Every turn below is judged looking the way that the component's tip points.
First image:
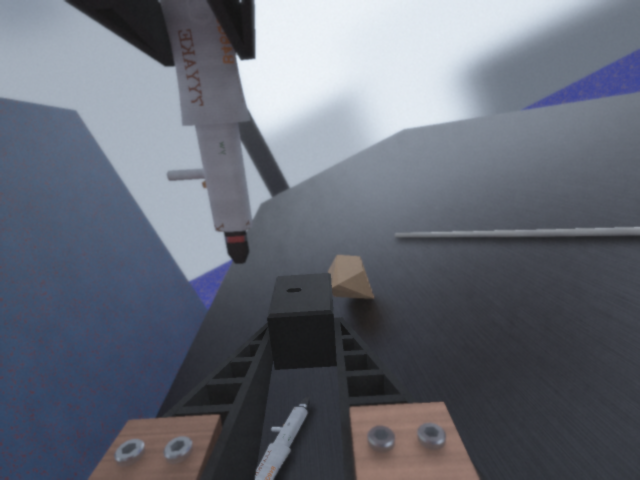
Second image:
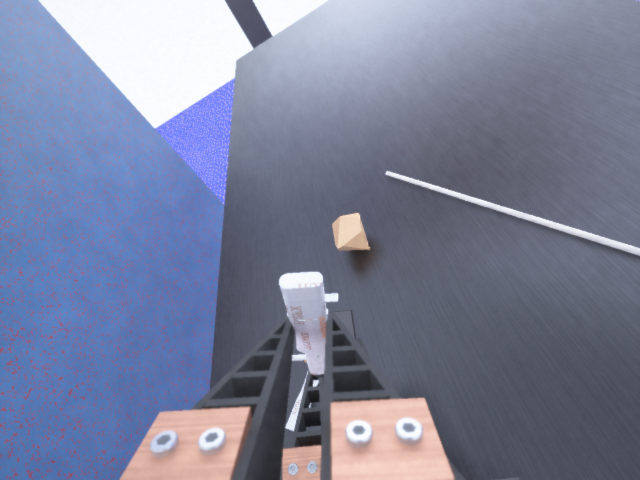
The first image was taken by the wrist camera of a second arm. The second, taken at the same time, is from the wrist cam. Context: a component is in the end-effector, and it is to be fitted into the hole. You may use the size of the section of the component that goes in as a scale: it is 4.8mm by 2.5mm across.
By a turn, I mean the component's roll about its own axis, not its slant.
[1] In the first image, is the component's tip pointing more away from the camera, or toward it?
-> away
